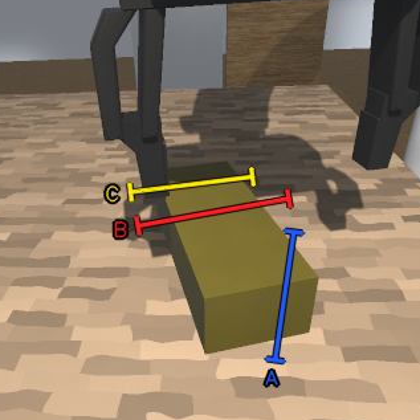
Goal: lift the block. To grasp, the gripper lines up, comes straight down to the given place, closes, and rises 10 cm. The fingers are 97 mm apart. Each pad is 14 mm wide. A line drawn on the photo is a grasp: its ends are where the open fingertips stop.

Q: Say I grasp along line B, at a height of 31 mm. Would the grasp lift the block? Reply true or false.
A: true
